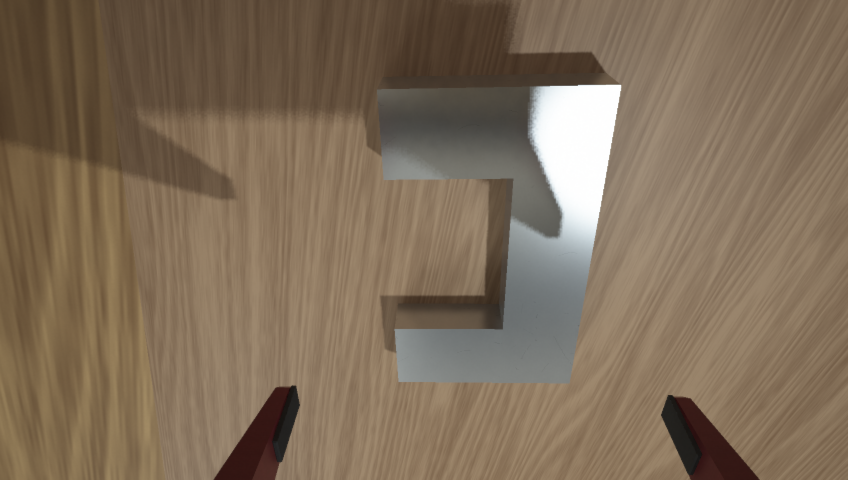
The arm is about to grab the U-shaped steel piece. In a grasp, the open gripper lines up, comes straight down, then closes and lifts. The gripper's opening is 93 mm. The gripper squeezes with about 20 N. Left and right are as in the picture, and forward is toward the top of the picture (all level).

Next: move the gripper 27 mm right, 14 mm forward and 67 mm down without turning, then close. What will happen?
It's held firmly, and lifts cleanly.

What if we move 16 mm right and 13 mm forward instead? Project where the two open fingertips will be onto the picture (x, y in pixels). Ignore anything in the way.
(355, 359) and (744, 368)

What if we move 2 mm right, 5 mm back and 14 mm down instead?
(321, 369) and (648, 377)

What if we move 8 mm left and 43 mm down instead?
(306, 293) and (588, 298)

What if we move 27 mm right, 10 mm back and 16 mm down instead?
(407, 377) and (728, 385)

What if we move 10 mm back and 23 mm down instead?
(321, 359) and (626, 366)

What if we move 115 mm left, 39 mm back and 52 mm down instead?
(57, 353) and (289, 358)

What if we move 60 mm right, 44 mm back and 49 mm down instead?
(501, 378) and (748, 385)

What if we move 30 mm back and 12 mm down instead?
(320, 432) and (624, 440)
